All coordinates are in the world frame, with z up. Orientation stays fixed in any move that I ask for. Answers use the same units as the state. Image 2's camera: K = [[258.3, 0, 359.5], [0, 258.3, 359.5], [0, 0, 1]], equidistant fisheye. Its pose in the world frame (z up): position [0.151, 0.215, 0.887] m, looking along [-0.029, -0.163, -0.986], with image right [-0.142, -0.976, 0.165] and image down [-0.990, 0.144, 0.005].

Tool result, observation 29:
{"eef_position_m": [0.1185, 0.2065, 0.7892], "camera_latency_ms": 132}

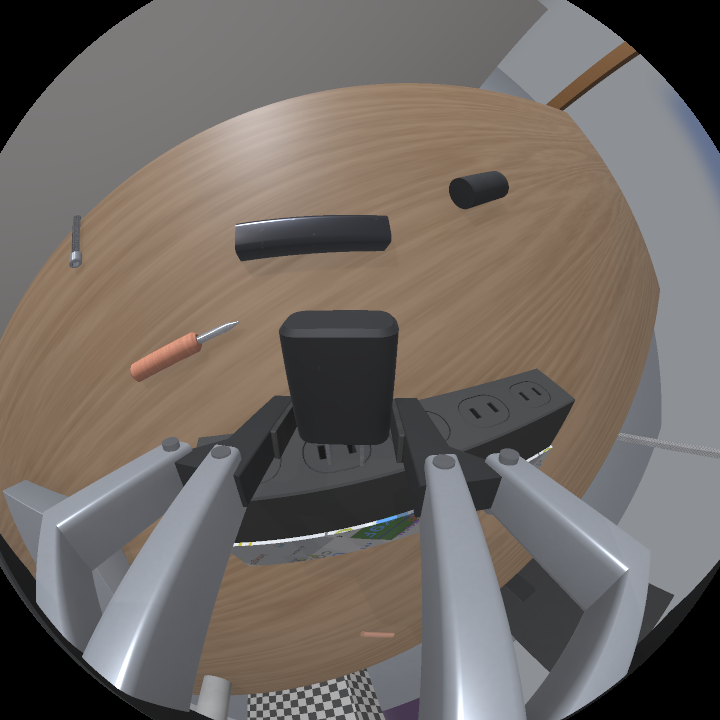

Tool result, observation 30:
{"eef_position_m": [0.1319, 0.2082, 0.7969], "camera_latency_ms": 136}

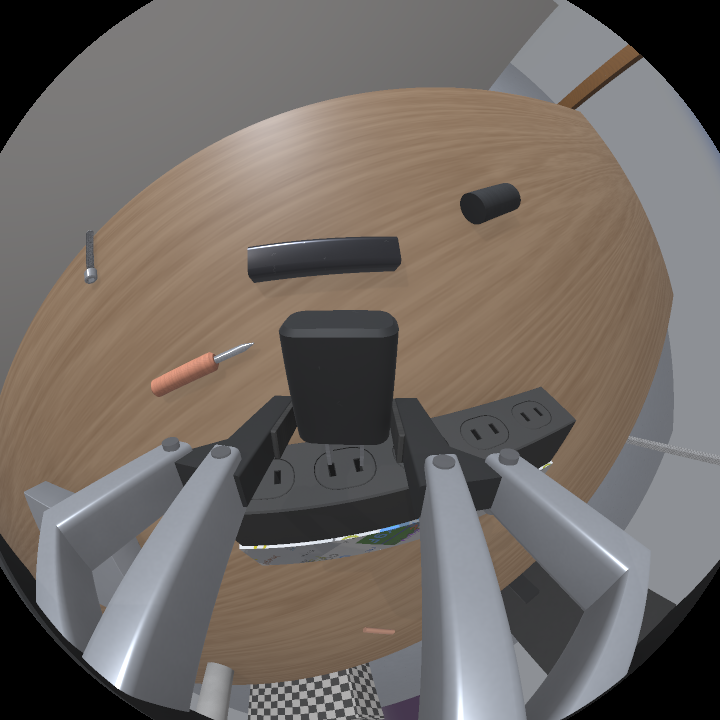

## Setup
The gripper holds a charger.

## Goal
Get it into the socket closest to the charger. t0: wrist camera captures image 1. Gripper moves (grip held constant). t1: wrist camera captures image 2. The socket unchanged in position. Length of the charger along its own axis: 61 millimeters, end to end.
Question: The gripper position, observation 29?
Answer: [0.1185, 0.2065, 0.7892]
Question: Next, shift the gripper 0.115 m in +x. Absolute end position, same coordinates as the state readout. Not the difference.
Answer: [0.2469, 0.2082, 0.7969]
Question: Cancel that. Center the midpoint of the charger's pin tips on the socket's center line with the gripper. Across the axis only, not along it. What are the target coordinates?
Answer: [0.1361, 0.2086, 0.7897]
